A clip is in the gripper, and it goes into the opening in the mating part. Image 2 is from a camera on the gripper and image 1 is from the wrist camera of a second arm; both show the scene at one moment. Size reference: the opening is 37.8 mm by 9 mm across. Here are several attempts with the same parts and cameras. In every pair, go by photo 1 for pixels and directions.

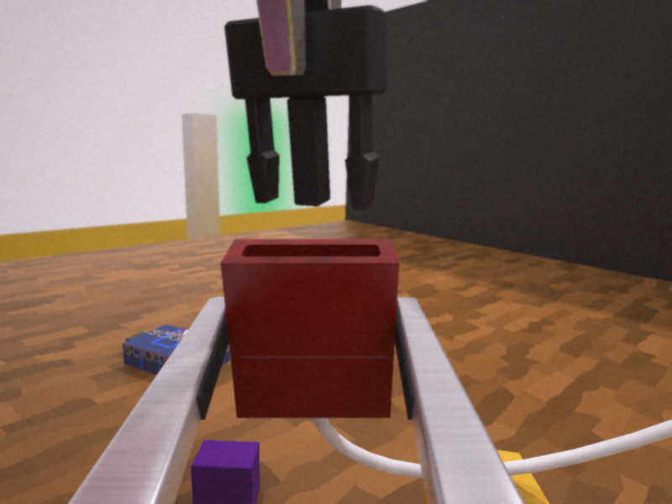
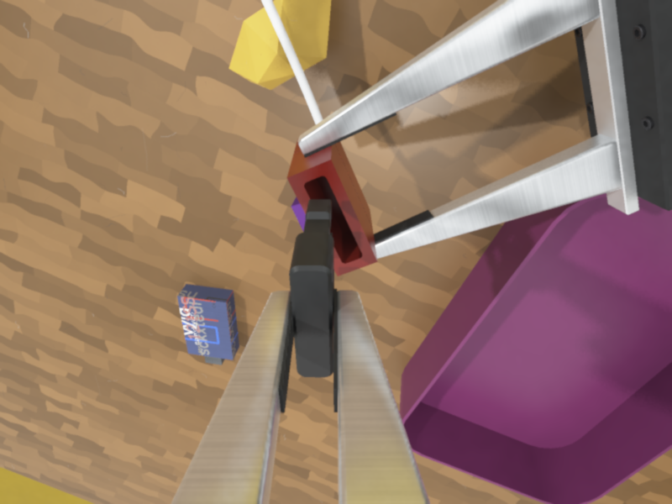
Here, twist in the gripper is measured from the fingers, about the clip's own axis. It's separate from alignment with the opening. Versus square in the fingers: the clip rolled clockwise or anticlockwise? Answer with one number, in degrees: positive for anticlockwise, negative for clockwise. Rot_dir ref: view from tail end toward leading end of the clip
0

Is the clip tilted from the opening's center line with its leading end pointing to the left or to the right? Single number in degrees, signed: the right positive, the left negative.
2

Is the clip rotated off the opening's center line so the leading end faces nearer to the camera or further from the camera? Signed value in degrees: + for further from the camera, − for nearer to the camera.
-2
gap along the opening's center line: 12 mm

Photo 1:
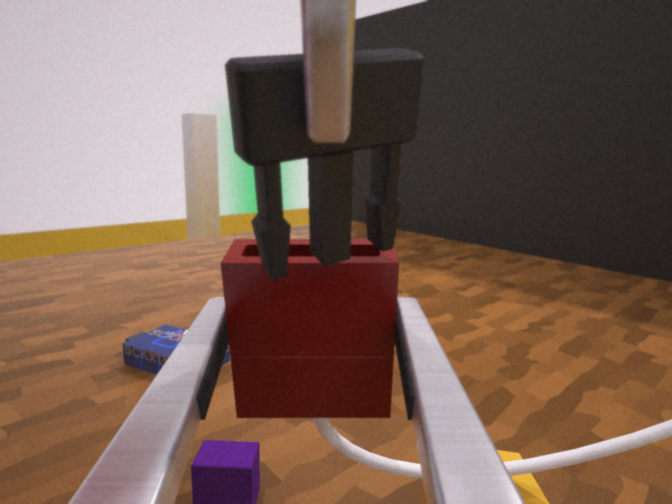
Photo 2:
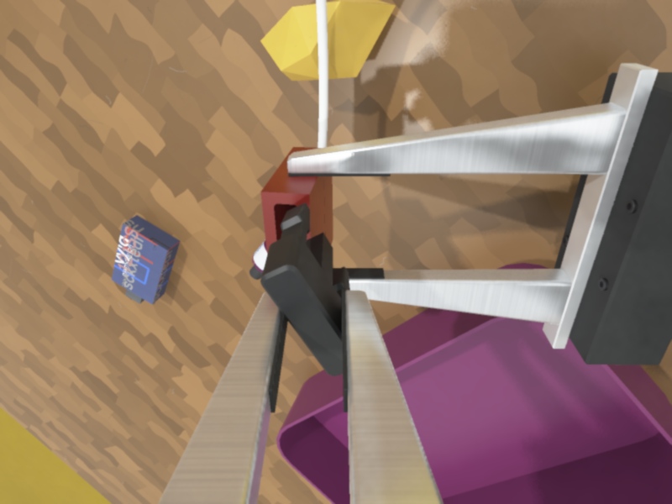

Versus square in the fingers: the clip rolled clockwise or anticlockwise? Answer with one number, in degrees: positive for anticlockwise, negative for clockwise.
27

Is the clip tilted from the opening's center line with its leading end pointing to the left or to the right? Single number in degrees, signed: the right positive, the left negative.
0

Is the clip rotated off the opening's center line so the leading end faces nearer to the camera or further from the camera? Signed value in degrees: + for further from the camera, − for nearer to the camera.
9
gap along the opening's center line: 3 mm

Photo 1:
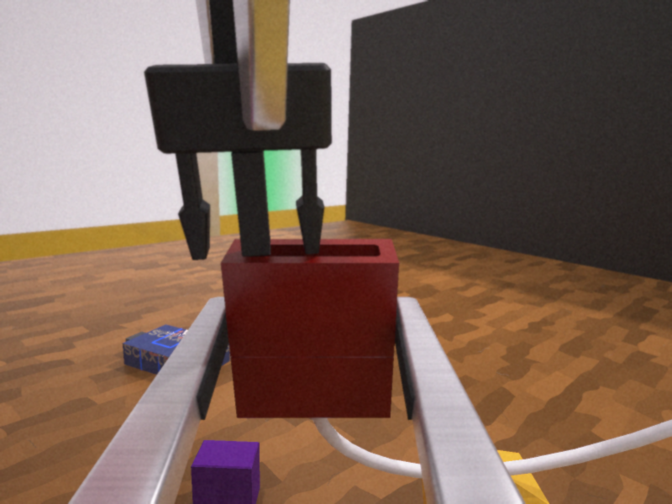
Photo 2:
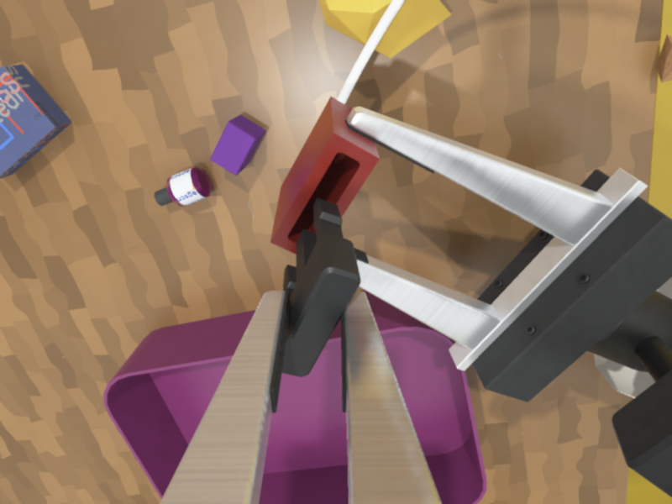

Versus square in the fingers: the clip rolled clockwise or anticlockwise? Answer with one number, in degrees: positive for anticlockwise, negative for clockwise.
-24

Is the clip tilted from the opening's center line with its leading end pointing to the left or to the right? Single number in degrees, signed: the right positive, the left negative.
1

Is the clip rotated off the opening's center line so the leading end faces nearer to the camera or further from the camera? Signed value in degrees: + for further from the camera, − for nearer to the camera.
4
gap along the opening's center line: 1 mm

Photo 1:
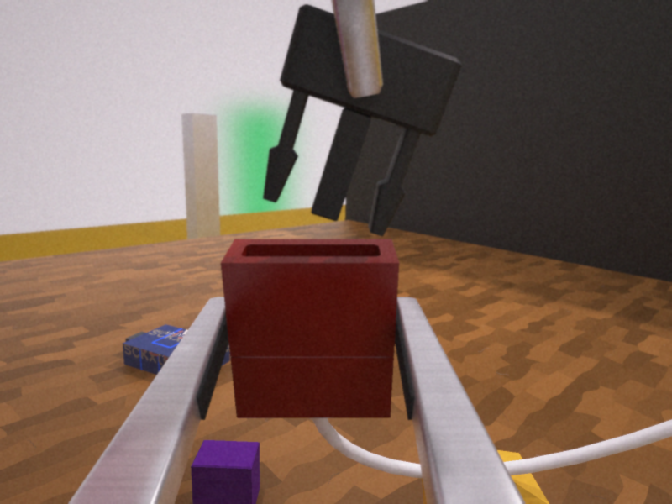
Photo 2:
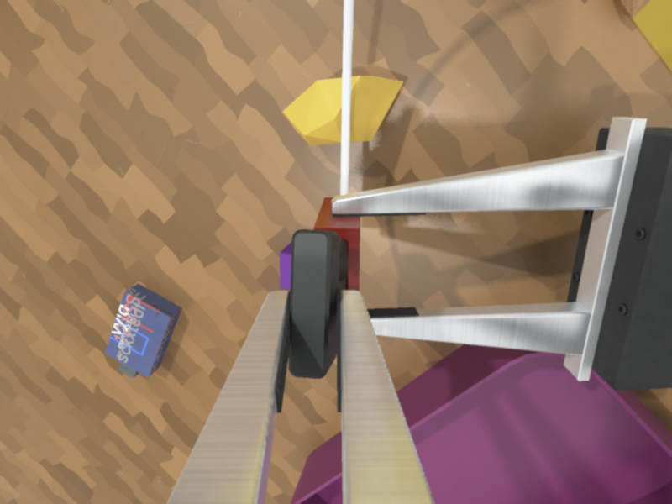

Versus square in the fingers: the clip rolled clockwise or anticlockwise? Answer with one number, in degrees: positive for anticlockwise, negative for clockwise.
-2

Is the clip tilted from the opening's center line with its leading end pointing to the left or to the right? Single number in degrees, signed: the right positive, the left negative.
-18

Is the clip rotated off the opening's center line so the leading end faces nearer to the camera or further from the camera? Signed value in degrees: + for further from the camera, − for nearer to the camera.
-5
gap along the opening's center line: 10 mm

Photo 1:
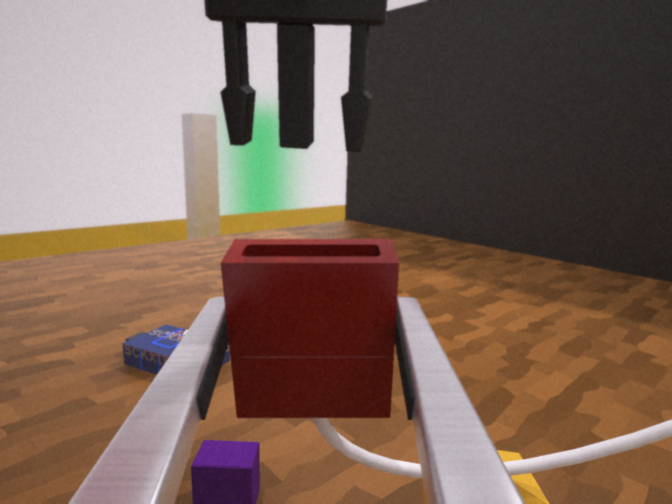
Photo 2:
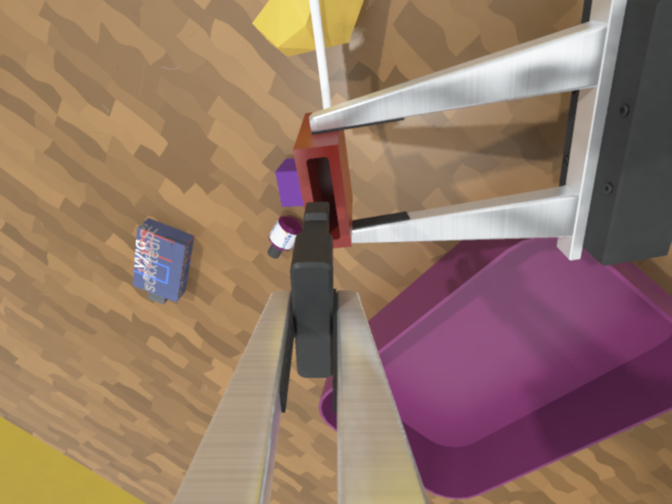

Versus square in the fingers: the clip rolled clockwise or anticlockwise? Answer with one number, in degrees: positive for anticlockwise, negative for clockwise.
0

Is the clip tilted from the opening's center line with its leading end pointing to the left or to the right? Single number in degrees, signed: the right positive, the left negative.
-2

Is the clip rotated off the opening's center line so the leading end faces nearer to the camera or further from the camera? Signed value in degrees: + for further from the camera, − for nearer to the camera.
3
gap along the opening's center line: 28 mm
